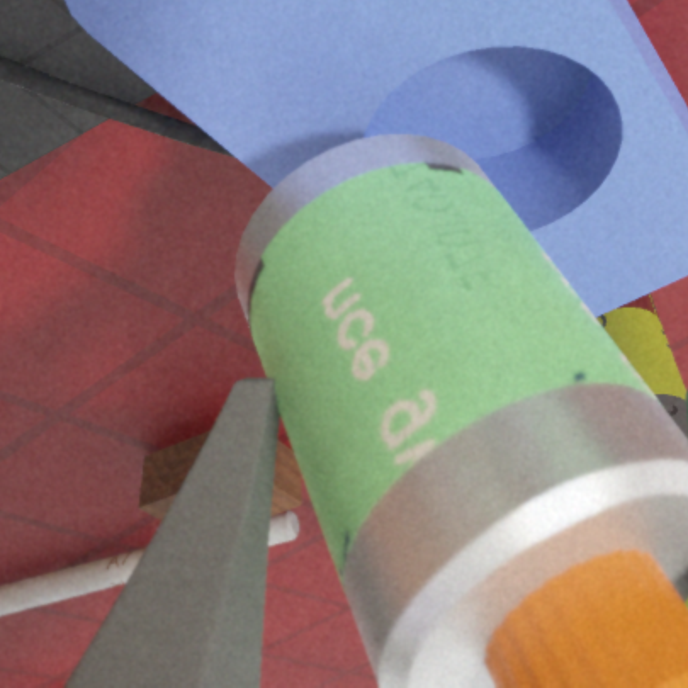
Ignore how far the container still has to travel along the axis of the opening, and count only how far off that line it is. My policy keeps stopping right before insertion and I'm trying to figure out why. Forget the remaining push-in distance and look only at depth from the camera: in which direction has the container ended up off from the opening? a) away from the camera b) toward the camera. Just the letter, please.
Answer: a
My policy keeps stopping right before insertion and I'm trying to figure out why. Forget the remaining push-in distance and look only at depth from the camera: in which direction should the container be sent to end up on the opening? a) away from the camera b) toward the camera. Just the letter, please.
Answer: b
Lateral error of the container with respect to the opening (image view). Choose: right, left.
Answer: Left
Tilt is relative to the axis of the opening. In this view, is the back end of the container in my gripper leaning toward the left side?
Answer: No
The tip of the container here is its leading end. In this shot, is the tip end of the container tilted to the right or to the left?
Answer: It's tilted to the left.
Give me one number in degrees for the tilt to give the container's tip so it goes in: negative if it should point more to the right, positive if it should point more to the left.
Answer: -17°
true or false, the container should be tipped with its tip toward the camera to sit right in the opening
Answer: true
